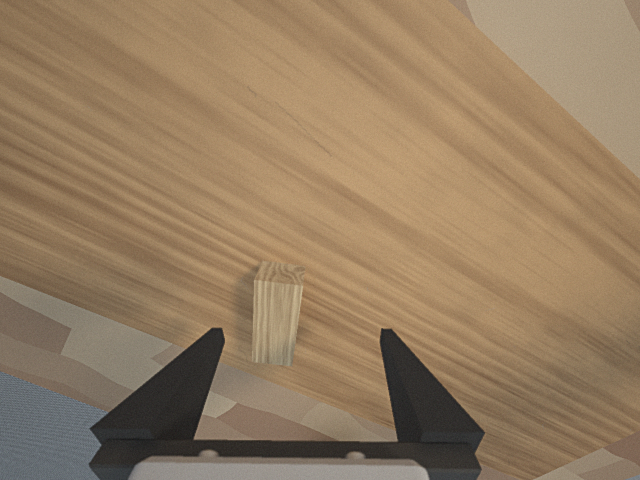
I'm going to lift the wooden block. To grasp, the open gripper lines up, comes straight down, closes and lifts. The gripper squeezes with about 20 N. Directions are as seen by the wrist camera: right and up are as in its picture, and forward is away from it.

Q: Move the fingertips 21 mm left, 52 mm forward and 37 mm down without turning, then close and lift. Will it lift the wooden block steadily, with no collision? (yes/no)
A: no

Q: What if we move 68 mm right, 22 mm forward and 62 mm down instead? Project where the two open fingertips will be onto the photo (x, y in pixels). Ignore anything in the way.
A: [370, 436] and [501, 437]

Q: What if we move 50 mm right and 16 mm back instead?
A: [341, 351] and [528, 351]

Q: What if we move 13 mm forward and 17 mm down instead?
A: [234, 358] and [373, 359]

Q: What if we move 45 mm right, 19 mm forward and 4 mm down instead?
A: [325, 328] and [458, 328]

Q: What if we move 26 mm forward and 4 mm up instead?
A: [242, 308] and [368, 309]

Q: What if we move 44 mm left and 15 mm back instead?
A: [89, 349] and [270, 350]

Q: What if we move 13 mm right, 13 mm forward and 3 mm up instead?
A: [260, 318] and [400, 318]
